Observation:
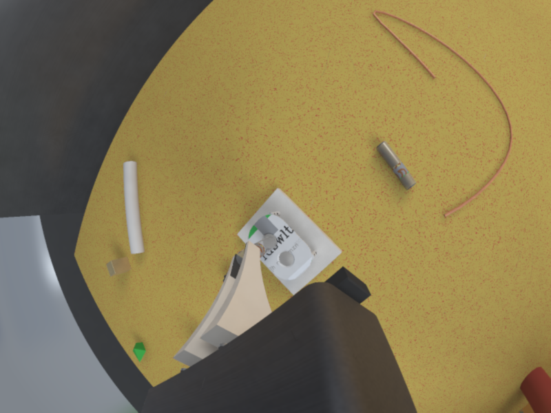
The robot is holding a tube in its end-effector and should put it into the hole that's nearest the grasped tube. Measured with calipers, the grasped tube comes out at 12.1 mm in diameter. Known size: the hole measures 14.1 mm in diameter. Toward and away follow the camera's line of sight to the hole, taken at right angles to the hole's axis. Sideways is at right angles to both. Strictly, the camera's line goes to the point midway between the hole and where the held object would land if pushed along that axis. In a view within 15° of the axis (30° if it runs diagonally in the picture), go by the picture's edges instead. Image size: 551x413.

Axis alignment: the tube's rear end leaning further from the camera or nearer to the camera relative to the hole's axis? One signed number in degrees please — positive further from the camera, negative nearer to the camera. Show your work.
Tip at [269, 242]
20 mm back along its center line: [260, 248]
If it were straight, that would be at [260, 247]
The difference has a component of 1.1 px further from the camera
At about 1.09 px/mm, that's 1.1 / 1.09 = 1.0 mm
Its rear end leans asin(1.0 / 20) = 3° that way, so its tip points nearer to the camera
=> 3
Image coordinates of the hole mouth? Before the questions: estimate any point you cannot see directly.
[269, 241]
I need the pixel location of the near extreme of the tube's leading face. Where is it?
[274, 240]
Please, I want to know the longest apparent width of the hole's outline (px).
15 px
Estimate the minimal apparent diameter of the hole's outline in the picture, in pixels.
14 px
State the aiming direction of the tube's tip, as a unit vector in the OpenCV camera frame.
[0.36, -0.10, 0.93]
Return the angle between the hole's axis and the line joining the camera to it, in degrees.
24°
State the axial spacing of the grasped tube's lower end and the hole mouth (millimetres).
3.3 mm
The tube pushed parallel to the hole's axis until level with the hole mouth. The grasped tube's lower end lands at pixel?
[270, 242]
